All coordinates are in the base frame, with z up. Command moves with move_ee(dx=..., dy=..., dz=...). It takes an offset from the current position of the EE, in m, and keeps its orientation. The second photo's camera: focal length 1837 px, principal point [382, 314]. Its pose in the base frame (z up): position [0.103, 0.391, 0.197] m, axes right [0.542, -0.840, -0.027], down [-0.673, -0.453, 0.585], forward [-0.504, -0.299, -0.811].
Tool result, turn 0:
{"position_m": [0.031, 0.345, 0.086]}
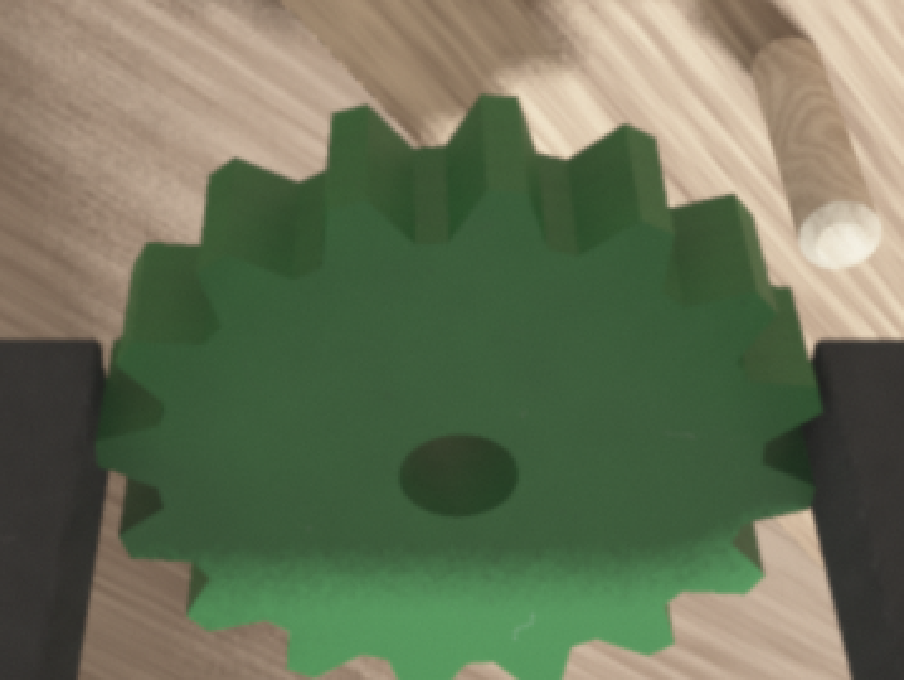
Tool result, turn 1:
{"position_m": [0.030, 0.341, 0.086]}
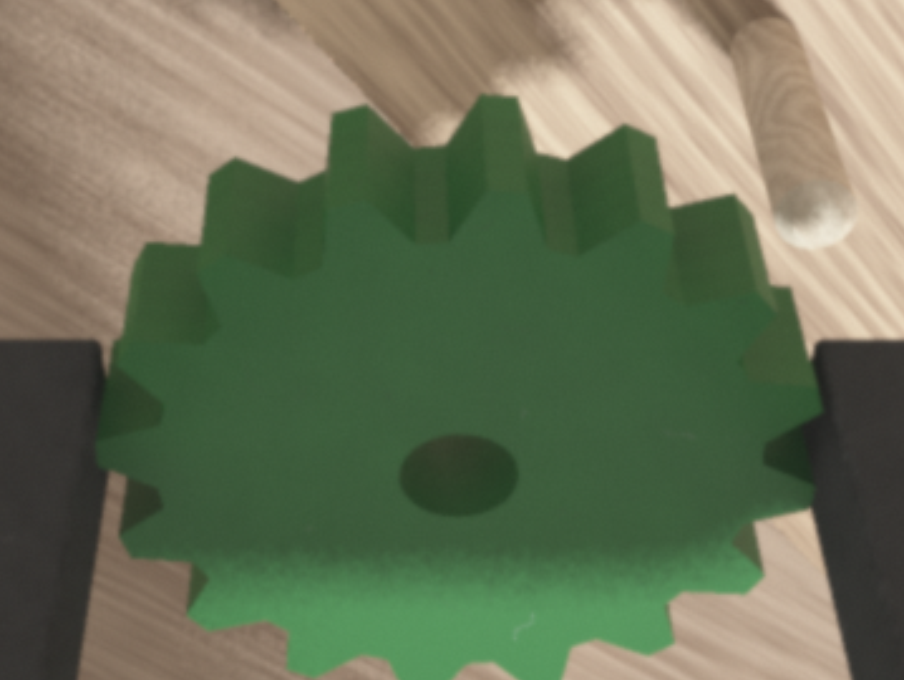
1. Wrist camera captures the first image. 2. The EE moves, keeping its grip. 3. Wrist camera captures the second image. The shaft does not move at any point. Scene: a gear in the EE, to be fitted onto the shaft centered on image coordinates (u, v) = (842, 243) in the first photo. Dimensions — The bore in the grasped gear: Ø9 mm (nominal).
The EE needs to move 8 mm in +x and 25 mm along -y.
move_ee(dx=0.008, dy=-0.025, dz=0.000)
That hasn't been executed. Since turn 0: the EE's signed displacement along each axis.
[-0.001, -0.004, 0.000]
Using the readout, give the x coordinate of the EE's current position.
0.030
